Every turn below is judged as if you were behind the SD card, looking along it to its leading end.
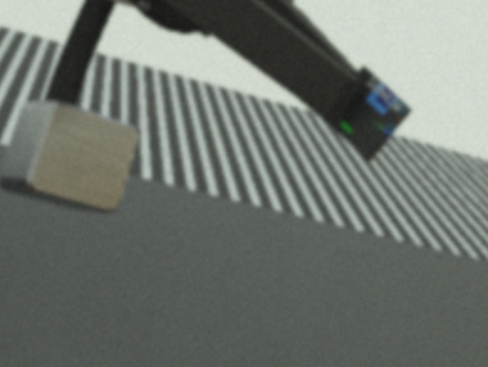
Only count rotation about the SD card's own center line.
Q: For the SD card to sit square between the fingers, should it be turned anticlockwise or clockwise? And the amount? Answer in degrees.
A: 8° clockwise
